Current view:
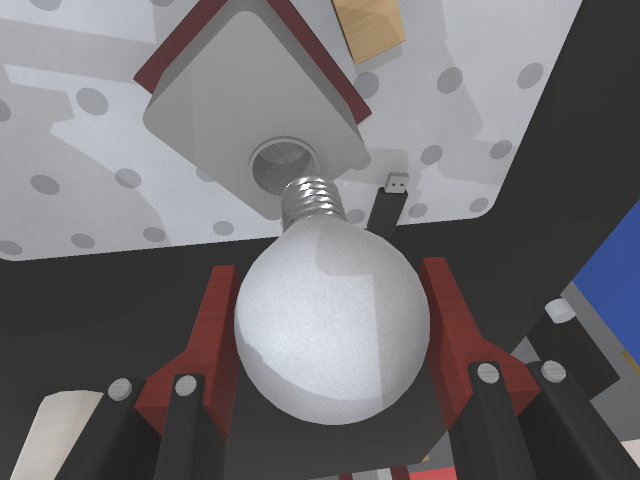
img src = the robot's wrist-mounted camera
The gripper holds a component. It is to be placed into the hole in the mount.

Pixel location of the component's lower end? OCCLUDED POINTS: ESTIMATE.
x=310, y=197
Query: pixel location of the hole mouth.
x=284, y=170
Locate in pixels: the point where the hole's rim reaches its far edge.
x=288, y=195
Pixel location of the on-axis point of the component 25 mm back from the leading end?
x=317, y=239
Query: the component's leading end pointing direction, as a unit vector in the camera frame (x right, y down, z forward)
[-0.13, -0.71, 0.70]
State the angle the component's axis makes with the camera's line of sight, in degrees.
39
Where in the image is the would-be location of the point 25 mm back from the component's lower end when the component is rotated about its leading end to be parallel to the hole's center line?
x=317, y=238
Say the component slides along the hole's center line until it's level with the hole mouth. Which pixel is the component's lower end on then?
x=308, y=187
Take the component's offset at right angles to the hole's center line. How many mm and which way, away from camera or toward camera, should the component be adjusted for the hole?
10.2 mm toward the camera.
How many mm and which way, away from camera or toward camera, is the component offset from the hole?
10.2 mm away from the camera.
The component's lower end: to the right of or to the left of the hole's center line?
right
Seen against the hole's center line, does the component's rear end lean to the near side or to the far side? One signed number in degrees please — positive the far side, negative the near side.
0
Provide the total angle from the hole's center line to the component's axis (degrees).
0
